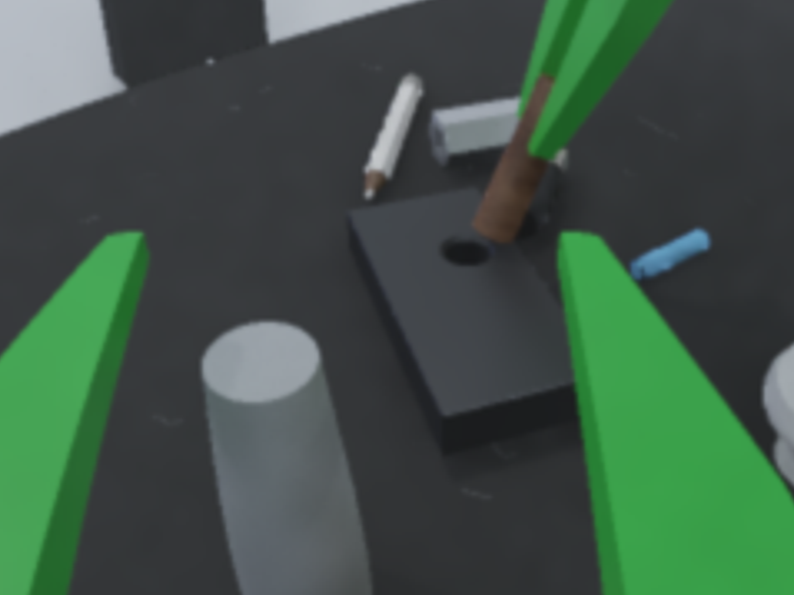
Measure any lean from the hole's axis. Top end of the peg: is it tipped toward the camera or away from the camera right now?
away
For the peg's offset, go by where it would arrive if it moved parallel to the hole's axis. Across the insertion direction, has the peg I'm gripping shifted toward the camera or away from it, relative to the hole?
It has shifted away from the camera.
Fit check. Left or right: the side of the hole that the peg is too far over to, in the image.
Right
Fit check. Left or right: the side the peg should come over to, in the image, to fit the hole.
Left
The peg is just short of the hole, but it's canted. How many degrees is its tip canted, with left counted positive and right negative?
+22°
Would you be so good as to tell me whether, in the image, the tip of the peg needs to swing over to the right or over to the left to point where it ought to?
It needs to swing 22° over to the right.
